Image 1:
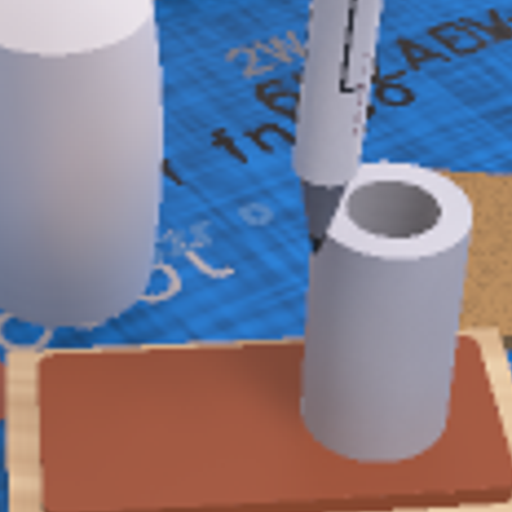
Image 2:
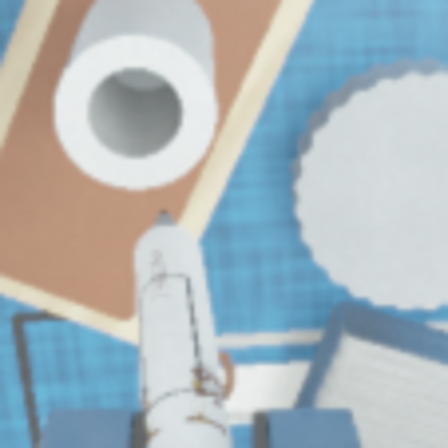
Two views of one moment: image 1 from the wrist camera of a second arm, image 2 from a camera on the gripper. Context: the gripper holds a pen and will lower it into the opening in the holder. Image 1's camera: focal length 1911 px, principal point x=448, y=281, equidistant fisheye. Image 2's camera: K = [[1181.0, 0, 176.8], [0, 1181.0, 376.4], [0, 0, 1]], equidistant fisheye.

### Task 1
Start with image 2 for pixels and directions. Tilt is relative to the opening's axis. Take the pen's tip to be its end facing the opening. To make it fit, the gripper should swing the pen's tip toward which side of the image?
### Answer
Right
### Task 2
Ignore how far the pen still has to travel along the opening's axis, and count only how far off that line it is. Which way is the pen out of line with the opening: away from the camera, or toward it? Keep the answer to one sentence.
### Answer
It is out of line away from the camera.
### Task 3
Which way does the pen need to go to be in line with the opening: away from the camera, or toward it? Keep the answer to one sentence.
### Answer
It needs to go toward the camera.
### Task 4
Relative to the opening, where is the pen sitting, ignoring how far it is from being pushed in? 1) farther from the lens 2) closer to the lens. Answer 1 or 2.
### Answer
1
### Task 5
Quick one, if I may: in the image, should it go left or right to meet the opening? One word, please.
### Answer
left
